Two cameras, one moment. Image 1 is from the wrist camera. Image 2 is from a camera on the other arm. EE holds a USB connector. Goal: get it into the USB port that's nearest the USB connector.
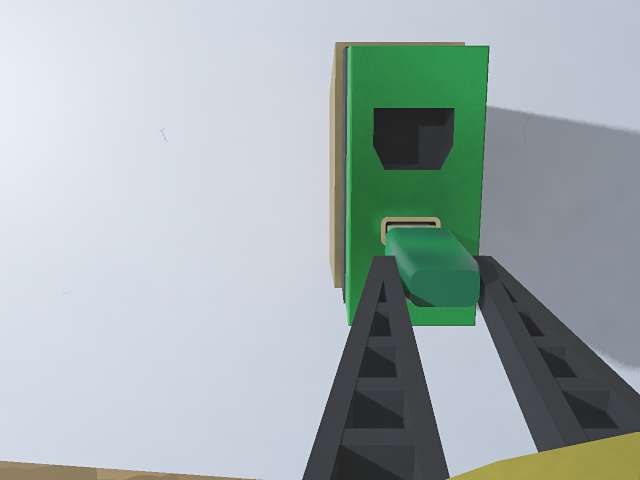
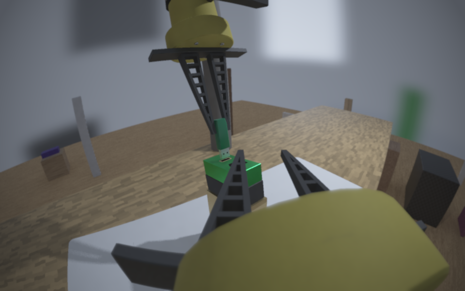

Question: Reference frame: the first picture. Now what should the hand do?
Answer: It's lined up and straight, so guide it straight in.
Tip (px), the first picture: [411, 233]
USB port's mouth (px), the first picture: [410, 231]
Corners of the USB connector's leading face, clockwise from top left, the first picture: [387, 225], [435, 225], [435, 242], [387, 242]
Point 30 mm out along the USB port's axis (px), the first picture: [428, 261]
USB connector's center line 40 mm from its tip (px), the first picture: [438, 277]
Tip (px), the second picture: [225, 157]
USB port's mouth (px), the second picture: [225, 159]
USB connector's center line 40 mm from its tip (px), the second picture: [220, 125]
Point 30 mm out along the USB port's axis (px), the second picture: [221, 136]
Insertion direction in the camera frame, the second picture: [0.13, 0.95, 0.27]
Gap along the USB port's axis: 3.0 mm
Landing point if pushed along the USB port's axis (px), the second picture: [225, 159]
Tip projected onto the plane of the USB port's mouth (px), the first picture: [409, 231]

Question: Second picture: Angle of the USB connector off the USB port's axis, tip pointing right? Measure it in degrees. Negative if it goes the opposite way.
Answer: 0
